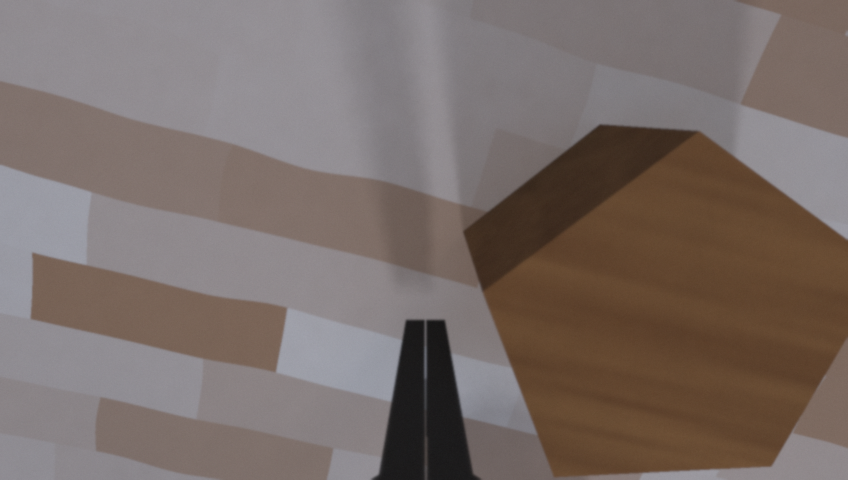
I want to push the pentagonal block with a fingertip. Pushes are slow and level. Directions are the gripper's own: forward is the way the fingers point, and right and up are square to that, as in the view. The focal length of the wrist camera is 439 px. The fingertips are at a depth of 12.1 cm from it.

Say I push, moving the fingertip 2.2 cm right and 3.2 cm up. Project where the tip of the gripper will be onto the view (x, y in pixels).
[509, 247]

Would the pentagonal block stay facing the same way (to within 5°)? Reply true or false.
false

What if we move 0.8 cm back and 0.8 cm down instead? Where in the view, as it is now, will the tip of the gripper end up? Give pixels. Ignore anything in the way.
[425, 401]
